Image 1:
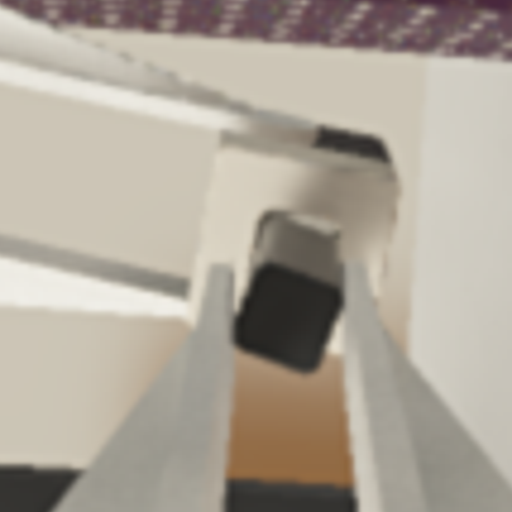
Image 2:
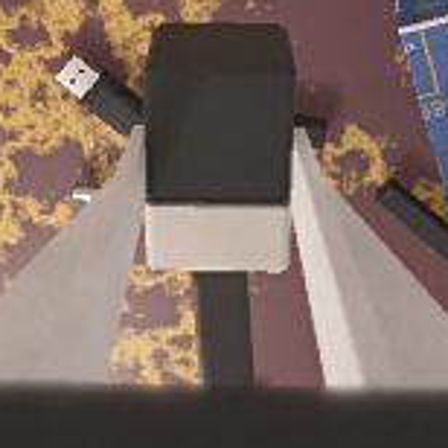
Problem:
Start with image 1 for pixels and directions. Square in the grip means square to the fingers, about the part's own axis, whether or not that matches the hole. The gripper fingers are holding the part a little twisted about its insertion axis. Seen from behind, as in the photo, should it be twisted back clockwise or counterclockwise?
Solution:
Counterclockwise
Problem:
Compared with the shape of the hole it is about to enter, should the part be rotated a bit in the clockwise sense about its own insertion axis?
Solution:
No
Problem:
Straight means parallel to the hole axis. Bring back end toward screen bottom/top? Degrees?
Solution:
Toward screen bottom, 4.6°
